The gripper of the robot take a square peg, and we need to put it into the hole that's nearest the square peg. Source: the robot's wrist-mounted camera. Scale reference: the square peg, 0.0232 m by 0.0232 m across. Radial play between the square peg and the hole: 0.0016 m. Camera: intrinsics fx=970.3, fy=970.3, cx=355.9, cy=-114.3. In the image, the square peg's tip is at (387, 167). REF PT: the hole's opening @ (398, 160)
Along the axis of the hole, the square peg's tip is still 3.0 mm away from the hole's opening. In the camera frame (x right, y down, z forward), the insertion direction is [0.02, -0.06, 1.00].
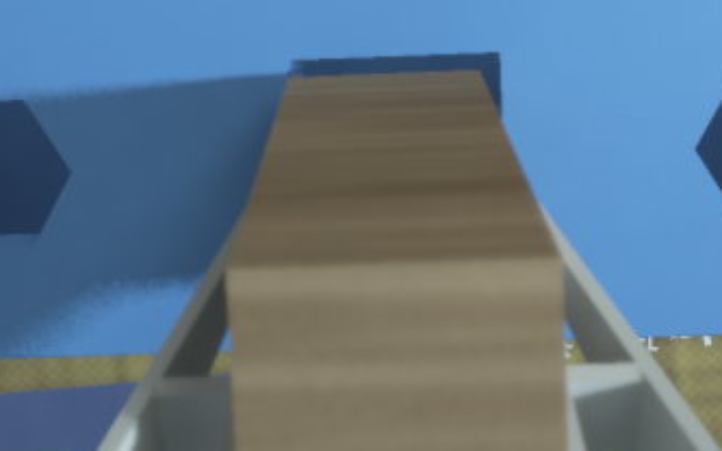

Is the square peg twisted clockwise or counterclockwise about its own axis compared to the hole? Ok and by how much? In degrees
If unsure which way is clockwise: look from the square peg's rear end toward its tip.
0°
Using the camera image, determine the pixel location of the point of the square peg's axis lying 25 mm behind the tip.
(392, 258)
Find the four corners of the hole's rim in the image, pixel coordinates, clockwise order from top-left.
(287, 60), (500, 52), (507, 259), (297, 266)
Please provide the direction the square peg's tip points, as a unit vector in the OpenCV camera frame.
[0.02, -0.06, 1.00]
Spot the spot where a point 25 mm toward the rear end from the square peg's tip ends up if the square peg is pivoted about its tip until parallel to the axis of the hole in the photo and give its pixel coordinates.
(391, 258)
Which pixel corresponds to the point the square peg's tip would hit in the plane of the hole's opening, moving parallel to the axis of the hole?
(387, 158)
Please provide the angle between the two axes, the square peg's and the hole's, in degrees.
0
